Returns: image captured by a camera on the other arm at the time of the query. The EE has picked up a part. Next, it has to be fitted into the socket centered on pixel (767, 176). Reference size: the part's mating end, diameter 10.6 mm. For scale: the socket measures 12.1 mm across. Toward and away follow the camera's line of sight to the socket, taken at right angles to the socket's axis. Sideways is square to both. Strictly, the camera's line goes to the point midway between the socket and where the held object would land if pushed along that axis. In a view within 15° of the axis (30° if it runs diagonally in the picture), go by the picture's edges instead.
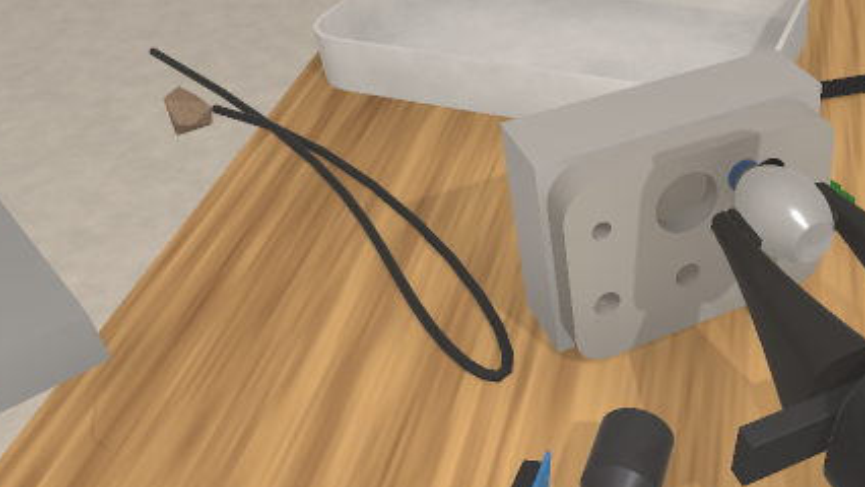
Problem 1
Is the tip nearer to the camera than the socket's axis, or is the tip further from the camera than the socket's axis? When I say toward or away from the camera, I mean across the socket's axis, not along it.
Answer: nearer
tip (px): (742, 174)
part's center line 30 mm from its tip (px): (800, 229)
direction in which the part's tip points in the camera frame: [-0.48, -0.56, 0.68]
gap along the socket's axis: 2.1 mm
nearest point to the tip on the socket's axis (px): (771, 180)
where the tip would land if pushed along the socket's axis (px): (739, 171)
